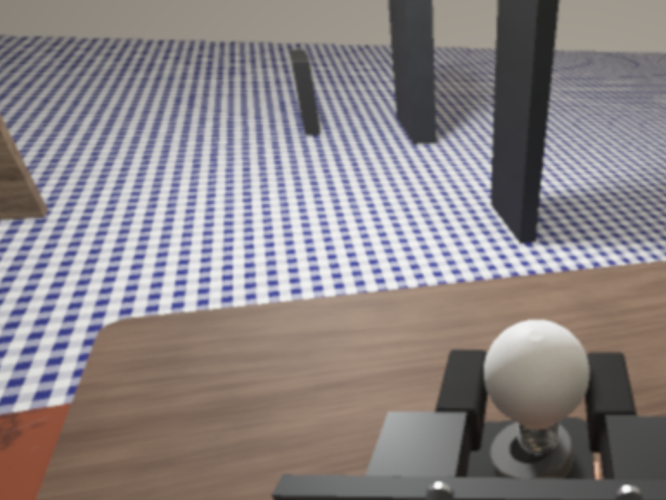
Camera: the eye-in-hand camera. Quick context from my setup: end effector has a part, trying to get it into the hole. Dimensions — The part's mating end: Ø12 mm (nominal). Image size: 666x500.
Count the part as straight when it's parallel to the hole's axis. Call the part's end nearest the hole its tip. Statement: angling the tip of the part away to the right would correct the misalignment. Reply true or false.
true
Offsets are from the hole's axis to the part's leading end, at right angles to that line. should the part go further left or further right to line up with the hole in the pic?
further left
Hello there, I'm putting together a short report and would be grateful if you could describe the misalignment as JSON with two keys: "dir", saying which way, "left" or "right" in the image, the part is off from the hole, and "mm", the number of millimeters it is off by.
{"dir": "right", "mm": 2.7}
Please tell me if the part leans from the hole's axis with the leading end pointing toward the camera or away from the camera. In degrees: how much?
8° away
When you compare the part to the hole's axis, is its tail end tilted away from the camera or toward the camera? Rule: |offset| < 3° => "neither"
toward
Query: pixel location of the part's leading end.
[538, 437]
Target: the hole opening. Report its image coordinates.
[530, 446]
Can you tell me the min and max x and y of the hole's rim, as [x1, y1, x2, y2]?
[509, 430, 552, 463]
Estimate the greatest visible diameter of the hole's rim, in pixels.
44
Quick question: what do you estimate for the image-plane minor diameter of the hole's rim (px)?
32
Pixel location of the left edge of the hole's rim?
[509, 450]
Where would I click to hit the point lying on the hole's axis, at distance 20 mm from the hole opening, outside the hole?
[520, 395]
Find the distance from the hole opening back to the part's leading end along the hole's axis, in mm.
1.0
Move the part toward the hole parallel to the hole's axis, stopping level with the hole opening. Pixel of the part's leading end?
[539, 440]
